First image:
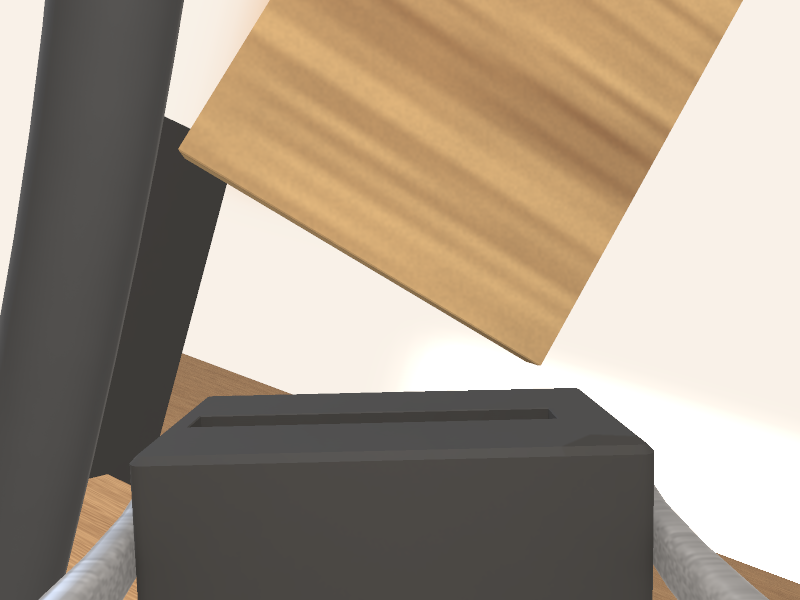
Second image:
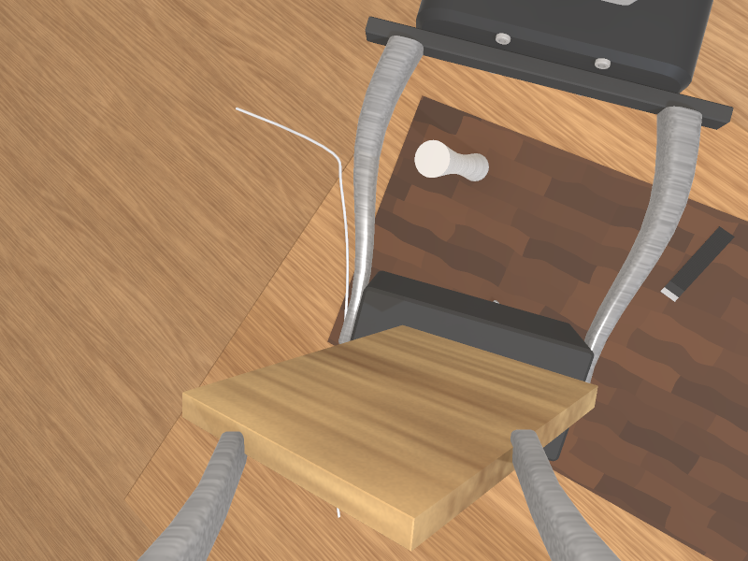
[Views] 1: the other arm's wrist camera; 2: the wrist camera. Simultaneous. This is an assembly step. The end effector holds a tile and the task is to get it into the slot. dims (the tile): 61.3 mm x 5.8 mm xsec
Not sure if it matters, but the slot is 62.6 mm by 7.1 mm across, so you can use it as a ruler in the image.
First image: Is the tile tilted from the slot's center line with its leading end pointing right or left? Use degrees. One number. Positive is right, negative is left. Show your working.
Leading end at (366, 264)
30 mm back along its center line: (464, 95)
If it were straight, that would be at (360, 58)
The difference has a component of 105.0 px right
At about 6.69 px/mm, that's 105.0 / 6.69 = 15.7 mm
Its back end leans asin(15.7 / 30) = 32° that way, so its leading end points left
So: -32
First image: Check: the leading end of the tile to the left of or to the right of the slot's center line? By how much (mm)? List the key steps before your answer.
Leading end at (366, 264), slot at (374, 417)
Gap along the axis ≈ 27.1 mm
Pushed straight in, it lands at (370, 441)
Its miss has a component of 3.9 px left
Scale that way ≈ 6.11 px/mm
Offset = 3.9 / 6.11 = 0.6 mm
So: left, 0.6 mm
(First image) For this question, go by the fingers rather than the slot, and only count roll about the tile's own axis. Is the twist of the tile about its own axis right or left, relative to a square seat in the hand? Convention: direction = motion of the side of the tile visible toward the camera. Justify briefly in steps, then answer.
Across its leading end, its midline runs from (180, 154) to (533, 364)
Square in the fingers, that would run from (178, 149) to (523, 361)
So it's rolled about 7° left
So: left
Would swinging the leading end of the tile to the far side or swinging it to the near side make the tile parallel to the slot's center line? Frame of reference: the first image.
far side
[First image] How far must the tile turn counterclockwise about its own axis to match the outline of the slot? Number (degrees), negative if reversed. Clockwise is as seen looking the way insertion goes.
-9
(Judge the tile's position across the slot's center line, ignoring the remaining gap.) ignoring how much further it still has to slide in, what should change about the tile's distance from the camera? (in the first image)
make it farther
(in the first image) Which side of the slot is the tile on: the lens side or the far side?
the lens side
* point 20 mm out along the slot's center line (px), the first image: (371, 303)
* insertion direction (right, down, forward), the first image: [0.02, 1.00, 0.09]
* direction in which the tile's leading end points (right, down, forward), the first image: [-0.50, 0.86, -0.07]
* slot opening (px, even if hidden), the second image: (471, 377)
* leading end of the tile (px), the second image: (488, 361)
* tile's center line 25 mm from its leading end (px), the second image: (439, 384)
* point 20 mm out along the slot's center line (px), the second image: (473, 399)
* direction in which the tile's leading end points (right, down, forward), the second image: [0.64, -0.13, 0.76]
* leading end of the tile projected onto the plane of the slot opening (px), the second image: (483, 337)
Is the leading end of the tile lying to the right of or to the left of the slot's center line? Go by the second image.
right
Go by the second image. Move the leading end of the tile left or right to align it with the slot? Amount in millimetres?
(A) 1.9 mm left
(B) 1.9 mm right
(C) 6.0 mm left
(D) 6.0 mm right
C
